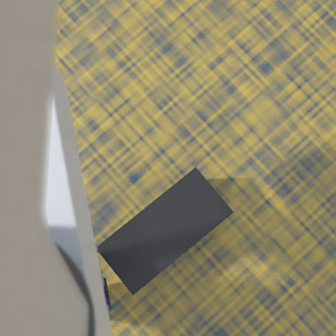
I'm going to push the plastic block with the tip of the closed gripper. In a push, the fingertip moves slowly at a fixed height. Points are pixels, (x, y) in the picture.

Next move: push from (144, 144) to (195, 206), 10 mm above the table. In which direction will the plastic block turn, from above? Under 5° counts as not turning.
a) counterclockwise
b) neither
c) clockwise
c
